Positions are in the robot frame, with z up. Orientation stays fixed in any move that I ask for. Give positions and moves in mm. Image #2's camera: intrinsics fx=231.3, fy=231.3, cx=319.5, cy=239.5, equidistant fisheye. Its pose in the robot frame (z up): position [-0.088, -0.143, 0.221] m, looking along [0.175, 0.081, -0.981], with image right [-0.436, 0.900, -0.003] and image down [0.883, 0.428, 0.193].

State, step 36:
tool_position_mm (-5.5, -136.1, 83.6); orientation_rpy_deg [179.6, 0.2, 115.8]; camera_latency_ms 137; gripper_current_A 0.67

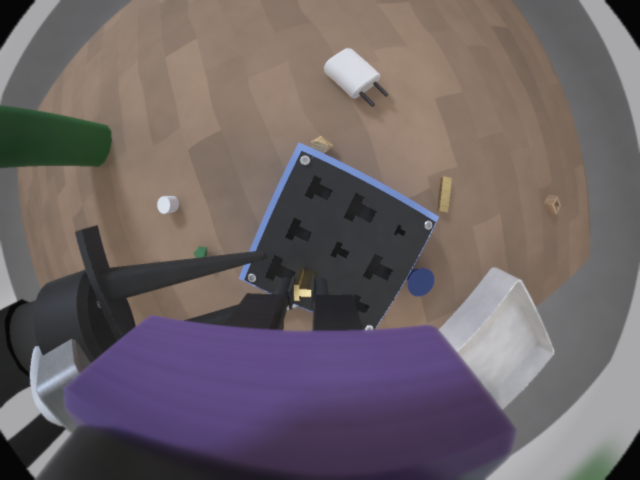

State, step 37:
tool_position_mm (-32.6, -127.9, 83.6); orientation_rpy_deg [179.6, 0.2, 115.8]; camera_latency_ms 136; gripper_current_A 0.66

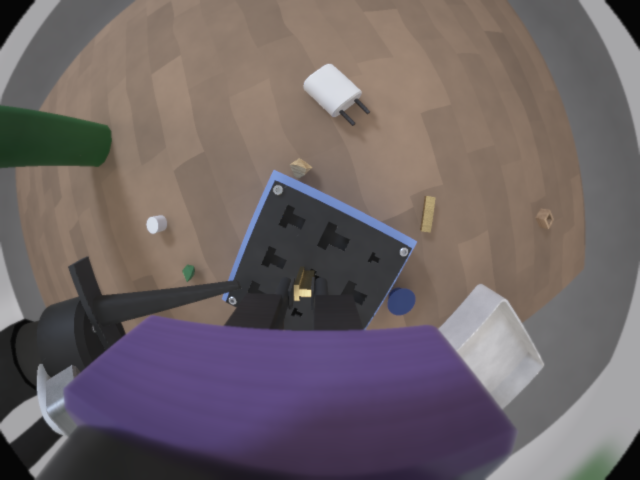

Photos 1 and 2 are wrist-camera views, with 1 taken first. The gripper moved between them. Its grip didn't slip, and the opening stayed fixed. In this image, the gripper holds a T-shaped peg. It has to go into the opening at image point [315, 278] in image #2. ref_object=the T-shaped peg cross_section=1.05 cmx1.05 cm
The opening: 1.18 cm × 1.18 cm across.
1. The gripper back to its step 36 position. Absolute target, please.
(-5.5, -136.1, 83.6)
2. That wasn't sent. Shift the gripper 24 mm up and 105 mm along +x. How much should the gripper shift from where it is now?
(105.0, 0.0, 24.0)
